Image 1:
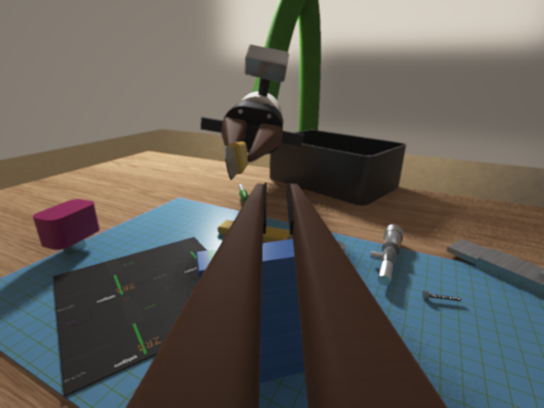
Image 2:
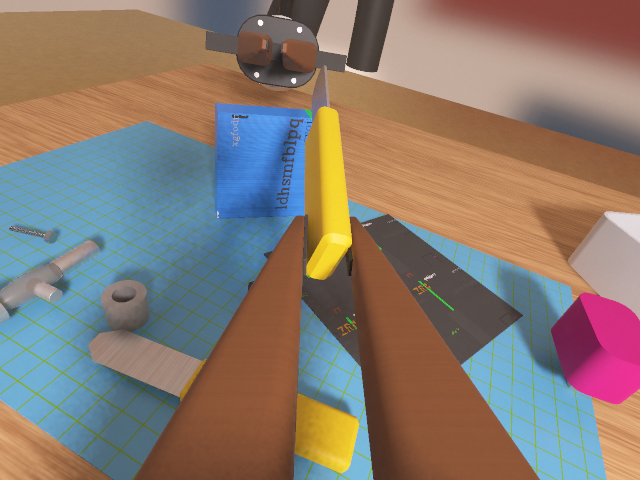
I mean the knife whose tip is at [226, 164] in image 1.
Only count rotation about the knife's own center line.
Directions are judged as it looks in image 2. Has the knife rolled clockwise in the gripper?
Yes
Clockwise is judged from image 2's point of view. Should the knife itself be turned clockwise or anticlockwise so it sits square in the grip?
Anticlockwise
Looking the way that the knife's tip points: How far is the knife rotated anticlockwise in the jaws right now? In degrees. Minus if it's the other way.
-19
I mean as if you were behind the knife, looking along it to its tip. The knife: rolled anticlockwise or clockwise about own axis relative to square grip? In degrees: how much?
19° clockwise
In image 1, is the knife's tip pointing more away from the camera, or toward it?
Toward
